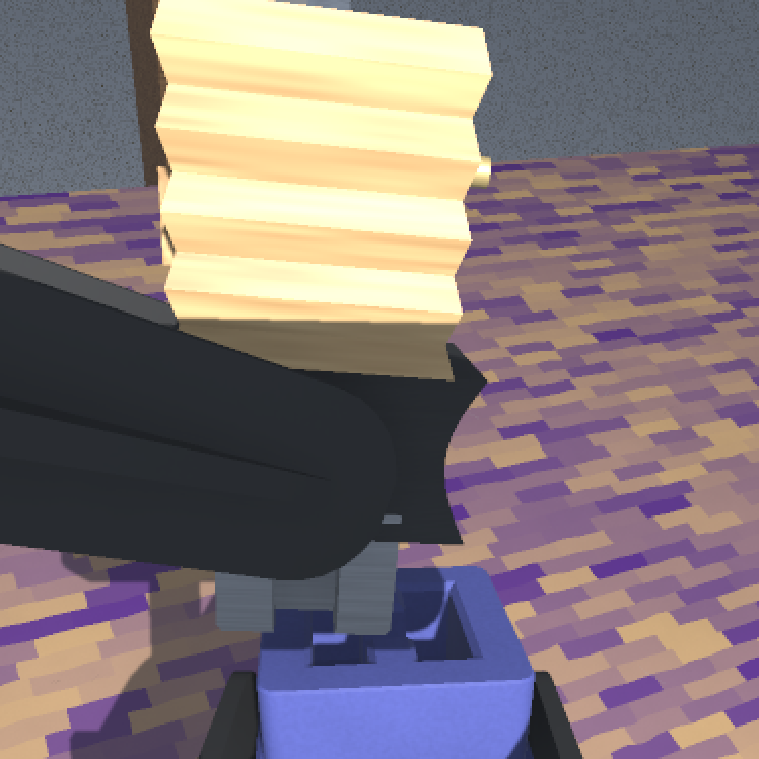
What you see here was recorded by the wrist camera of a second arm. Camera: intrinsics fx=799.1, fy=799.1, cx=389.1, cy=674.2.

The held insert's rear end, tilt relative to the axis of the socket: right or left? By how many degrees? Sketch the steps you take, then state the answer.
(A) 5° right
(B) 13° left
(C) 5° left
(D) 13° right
Leading end at (303, 596)
50 mm back along its center line: (319, 162)
If it were straight, that would be at (277, 160)
The difference has a component of 41.2 px right
At about 9.72 px/mm, that's 41.2 / 9.72 = 4.2 mm
Its rear end leans asin(4.2 / 50) = 5° that way, so its leading end points left
Answer: A

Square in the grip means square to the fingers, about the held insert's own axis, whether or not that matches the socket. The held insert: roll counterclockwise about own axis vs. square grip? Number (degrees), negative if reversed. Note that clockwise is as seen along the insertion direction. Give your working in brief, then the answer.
Across its leading end, its midline runs from (227, 594) to (378, 599)
Square in the fingers, that would run from (230, 606) to (371, 587)
So it's rolled about 21° clockwise
Answer: -21

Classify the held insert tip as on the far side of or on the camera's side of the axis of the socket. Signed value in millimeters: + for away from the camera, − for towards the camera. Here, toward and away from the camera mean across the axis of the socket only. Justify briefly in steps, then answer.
Leading end at (303, 596), socket at (386, 620)
Gap along the axis ≈ 7.4 mm
Pushed straight in, it lands at (306, 644)
Its miss has a component of 22.2 px towards the camera
Scale that way ≈ 3.33 px/mm
Offset = 22.2 / 3.33 = 6.7 mm
Answer: -6.7
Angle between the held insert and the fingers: 74°
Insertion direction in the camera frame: [0.00, 0.85, 0.53]
